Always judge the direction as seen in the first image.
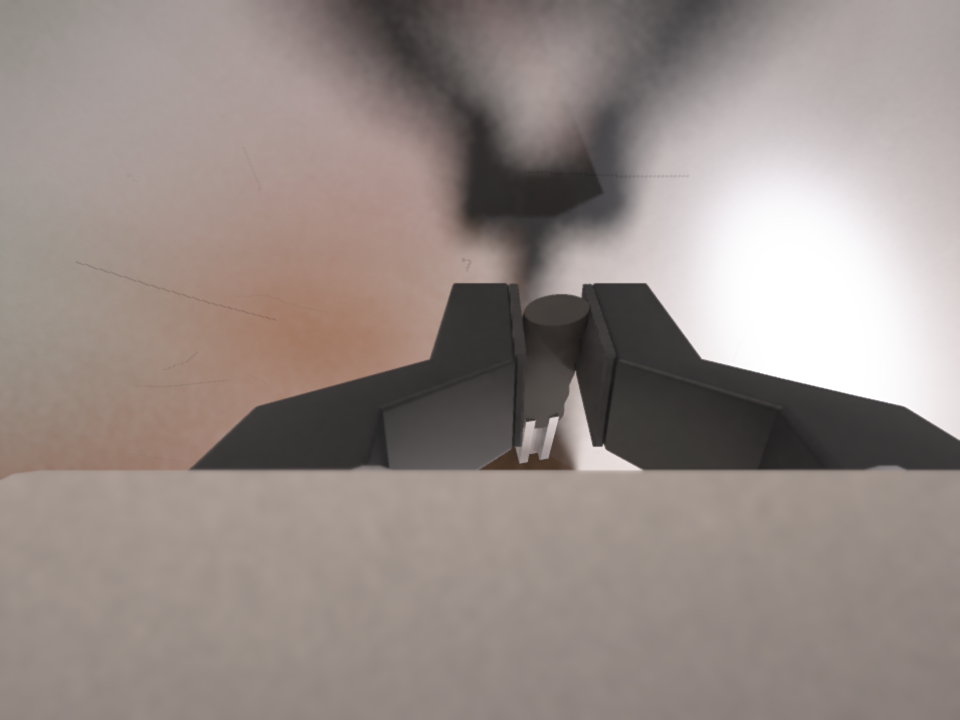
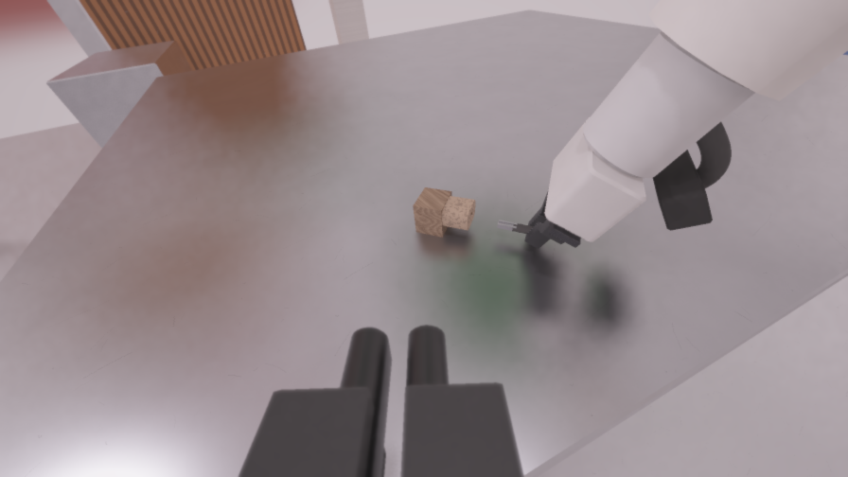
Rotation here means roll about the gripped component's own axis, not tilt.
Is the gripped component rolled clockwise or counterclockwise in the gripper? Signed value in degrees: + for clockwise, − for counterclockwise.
-11.2
